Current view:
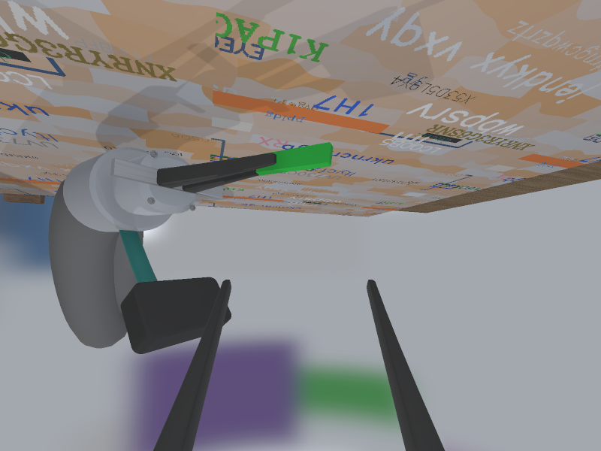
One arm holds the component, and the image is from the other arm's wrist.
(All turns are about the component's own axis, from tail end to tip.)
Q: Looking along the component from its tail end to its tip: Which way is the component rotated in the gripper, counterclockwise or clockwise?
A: Counterclockwise
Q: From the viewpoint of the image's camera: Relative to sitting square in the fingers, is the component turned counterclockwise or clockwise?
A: Clockwise
